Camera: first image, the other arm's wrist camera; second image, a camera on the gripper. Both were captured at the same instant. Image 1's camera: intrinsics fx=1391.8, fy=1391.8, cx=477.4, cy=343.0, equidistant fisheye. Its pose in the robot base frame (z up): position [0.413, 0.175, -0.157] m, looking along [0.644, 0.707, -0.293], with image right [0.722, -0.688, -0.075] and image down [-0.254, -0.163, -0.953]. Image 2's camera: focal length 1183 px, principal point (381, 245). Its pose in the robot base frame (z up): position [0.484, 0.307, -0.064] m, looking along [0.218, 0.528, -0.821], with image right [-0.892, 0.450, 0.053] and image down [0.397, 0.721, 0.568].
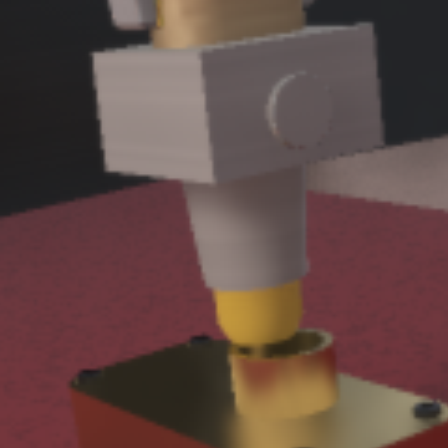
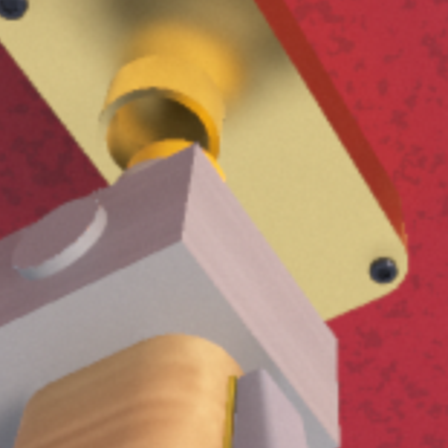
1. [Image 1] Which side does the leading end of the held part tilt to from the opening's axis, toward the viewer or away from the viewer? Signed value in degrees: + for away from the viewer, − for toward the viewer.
0
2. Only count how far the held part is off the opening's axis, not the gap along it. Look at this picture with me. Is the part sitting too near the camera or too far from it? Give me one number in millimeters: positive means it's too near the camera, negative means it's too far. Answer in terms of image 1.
-5 mm
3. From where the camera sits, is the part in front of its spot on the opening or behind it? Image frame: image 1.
behind
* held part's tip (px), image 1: (263, 335)
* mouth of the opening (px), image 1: (281, 343)
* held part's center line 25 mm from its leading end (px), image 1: (247, 203)
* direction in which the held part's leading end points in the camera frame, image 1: [0.07, 0.95, 0.29]
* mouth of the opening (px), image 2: (158, 142)
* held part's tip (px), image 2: (176, 173)
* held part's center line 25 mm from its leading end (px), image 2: (161, 264)
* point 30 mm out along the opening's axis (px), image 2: (135, 251)
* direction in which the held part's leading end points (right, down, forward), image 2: [-0.05, -0.57, 0.82]
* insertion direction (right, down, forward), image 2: [-0.05, -0.57, 0.82]
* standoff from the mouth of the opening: 1 mm
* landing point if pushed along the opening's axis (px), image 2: (177, 171)
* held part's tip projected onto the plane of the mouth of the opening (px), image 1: (263, 338)
